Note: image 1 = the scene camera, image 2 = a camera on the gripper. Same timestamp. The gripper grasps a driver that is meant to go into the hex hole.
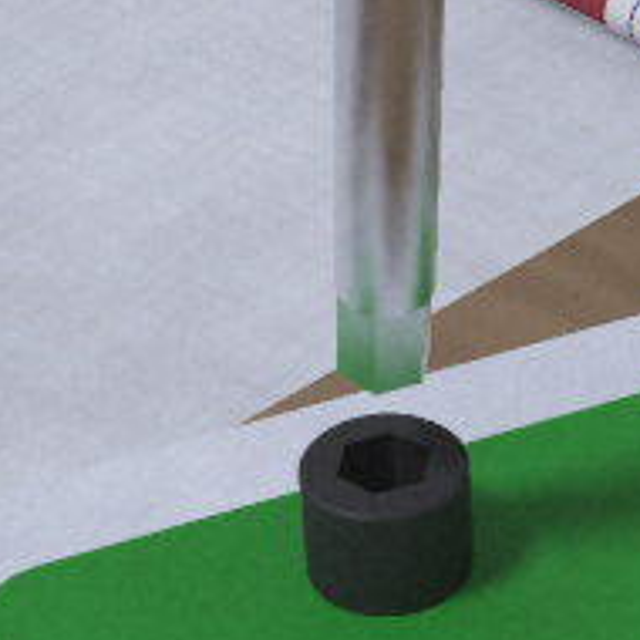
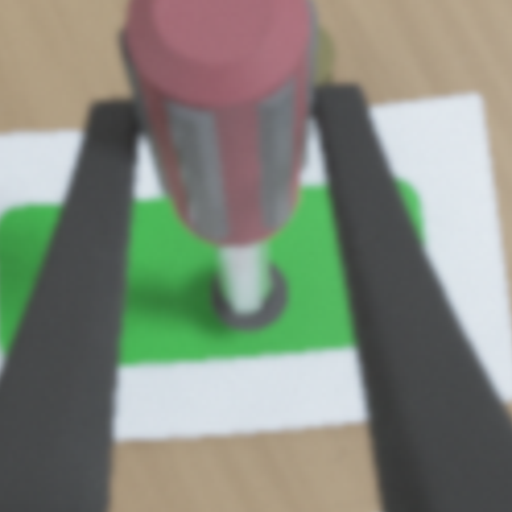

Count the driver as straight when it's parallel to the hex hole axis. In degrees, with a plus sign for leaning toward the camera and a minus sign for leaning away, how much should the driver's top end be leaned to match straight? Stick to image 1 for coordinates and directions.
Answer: -9.5°

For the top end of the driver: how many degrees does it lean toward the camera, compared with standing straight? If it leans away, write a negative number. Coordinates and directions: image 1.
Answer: +9.5°

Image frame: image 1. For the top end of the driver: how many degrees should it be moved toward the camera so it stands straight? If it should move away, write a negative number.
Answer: -9.5°

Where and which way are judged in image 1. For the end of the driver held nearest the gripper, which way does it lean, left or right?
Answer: right

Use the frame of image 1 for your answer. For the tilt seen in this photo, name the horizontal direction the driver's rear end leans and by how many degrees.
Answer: Right, 3.1°
